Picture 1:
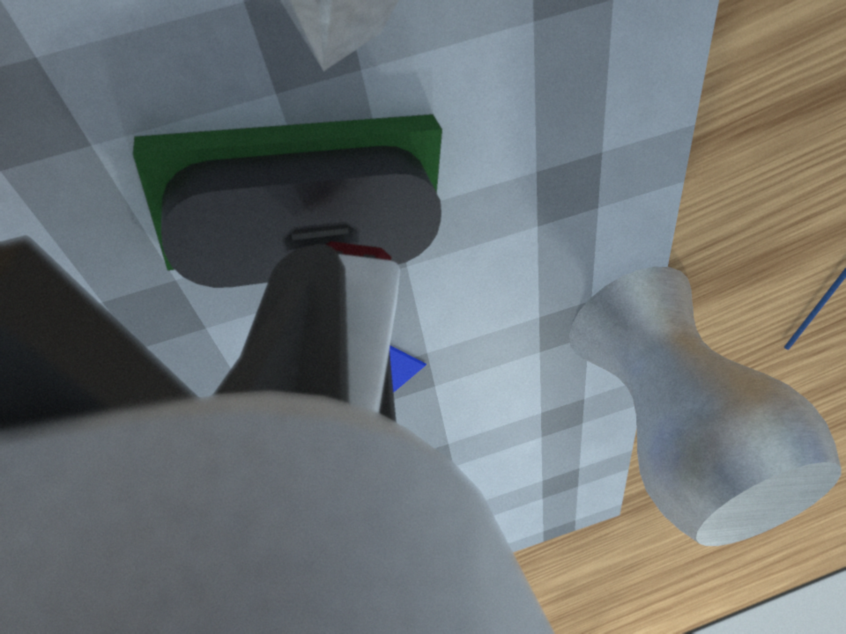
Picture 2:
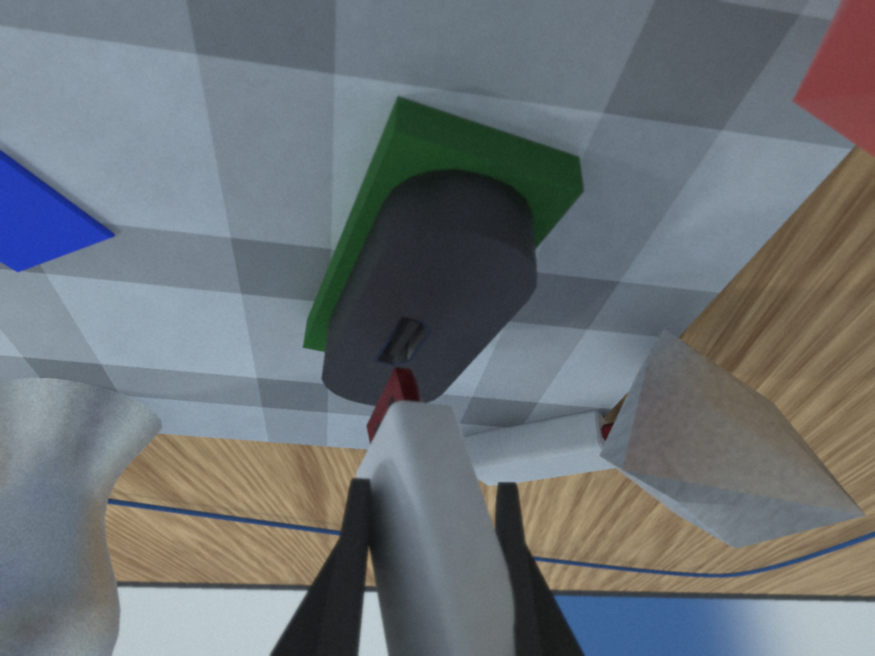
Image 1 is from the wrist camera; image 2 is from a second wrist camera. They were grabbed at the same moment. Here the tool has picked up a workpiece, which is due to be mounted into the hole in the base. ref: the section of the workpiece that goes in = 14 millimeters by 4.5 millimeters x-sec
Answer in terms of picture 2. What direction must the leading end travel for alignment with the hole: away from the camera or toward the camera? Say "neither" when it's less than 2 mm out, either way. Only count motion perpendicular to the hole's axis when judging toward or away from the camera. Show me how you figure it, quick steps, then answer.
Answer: Picture 2: leading end at (392, 397), hole at (403, 343)
Picture 1: leading end at (355, 253), hole at (321, 236)
Let g be the gap along the axis, d the offset away from picture 2's camera, and s the offset to the right in picture 2
s ≈ -1.3 mm
In picture 2 it looks 8.9 mm out along the axis: 0.86 g + 0.51 d = 8.9
In picture 1 it looks 5.5 mm across the axis (right is positive): 0.99 d - 0.14 s = 5.5
Solving: g = 7.2 mm, d = 5.4 mm
Answer: Toward
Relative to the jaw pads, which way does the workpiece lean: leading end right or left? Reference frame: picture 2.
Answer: Left
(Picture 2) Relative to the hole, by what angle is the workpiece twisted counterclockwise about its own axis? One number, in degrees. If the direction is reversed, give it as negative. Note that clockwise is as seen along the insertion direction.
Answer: -4
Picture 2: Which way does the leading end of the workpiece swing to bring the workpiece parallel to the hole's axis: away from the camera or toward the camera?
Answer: Toward
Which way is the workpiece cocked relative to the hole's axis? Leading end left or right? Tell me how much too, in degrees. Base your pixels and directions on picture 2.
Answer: 14 degrees left
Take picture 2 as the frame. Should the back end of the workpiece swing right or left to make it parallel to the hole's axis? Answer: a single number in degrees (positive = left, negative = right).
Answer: +14
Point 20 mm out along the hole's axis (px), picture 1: (339, 303)
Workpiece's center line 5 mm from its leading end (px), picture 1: (351, 267)
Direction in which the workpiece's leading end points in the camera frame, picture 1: [0.06, -0.58, 0.81]
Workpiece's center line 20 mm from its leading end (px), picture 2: (418, 501)
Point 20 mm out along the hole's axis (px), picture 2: (396, 461)
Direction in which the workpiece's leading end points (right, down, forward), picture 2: [-0.23, -0.66, 0.71]
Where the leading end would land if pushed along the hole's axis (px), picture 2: (395, 359)
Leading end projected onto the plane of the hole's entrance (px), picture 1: (348, 231)
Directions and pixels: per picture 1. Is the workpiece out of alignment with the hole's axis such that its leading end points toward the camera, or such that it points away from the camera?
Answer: Away
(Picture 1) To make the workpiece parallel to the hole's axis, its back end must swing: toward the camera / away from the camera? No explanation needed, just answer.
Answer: Away
